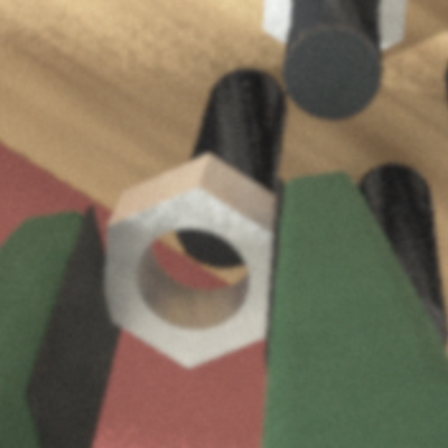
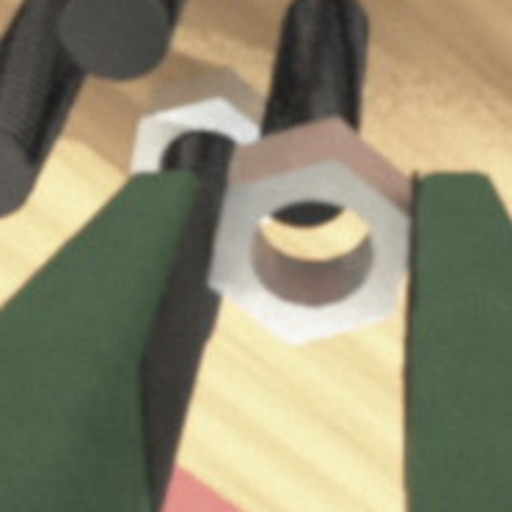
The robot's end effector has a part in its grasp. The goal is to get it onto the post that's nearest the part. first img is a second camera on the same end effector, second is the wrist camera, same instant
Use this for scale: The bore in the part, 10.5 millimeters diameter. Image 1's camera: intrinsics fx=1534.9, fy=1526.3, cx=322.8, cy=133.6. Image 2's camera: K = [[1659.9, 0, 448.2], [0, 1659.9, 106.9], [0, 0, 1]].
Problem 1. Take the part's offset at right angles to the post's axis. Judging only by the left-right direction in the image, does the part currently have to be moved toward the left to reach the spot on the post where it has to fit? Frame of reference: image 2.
Yes

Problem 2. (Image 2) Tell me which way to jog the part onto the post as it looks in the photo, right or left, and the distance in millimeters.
Left, 1.3 millimeters

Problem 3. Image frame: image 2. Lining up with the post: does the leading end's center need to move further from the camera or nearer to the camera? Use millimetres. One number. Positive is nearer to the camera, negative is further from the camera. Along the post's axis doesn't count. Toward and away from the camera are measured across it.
0.1

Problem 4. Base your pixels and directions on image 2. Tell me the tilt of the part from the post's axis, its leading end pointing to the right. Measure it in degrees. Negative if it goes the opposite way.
-2

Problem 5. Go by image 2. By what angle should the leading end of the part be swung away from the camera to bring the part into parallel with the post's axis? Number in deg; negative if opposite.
-1

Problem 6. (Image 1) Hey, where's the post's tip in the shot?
[221, 227]

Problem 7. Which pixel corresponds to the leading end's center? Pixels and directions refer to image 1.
[204, 241]

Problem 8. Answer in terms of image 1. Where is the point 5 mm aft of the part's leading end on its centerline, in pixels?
[198, 263]

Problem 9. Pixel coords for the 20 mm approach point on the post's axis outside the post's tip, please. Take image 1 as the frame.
[203, 317]

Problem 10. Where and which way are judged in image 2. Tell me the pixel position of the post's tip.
[302, 185]

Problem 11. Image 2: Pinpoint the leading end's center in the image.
[314, 207]

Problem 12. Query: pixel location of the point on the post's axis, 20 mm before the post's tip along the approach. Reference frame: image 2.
[285, 301]

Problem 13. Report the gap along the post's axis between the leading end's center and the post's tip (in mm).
3.7 mm

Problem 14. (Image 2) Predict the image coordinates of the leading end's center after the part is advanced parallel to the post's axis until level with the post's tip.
[317, 188]

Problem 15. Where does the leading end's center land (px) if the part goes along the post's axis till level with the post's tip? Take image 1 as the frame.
[208, 226]

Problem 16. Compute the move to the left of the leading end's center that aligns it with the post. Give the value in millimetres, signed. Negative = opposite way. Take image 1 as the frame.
-1.3
